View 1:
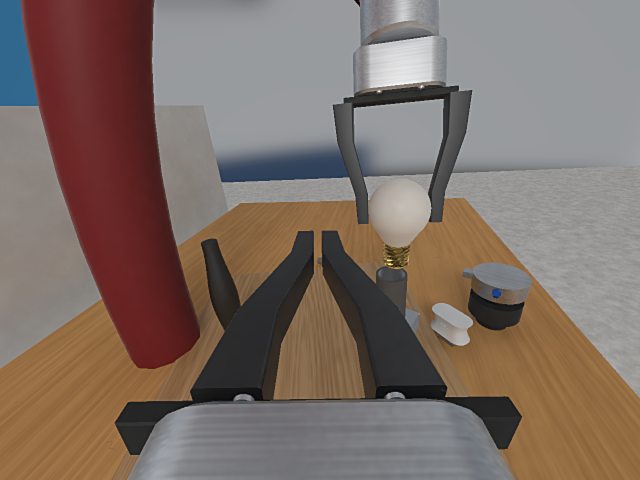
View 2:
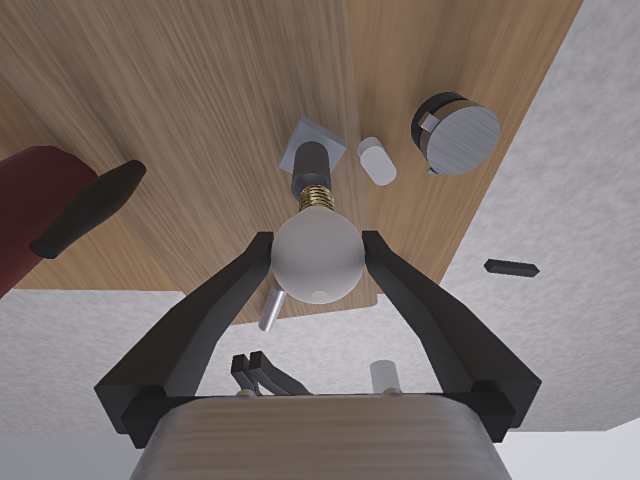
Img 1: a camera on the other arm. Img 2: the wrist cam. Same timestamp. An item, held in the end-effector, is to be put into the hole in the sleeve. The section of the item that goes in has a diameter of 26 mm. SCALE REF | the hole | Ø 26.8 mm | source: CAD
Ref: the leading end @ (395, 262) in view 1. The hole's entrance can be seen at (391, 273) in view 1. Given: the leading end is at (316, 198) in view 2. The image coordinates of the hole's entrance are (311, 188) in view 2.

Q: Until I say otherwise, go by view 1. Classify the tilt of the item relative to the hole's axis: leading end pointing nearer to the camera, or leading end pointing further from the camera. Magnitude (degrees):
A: 4 degrees further

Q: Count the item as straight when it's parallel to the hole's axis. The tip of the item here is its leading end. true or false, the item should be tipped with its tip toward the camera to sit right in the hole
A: true

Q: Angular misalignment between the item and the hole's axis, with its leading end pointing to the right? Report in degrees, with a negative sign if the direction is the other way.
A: -1
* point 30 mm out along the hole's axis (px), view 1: (392, 248)
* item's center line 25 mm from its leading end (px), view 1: (396, 241)
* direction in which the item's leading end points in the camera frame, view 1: [0.08, 0.87, 0.48]
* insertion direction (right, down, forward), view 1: [0.09, 0.90, 0.42]
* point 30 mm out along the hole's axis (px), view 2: (311, 210)
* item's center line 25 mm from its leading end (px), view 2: (316, 219)
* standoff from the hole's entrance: 13.7 mm
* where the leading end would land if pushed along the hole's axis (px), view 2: (316, 189)
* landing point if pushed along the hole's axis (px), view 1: (395, 274)

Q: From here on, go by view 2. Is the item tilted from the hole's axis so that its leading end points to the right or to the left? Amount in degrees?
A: 1 degree left
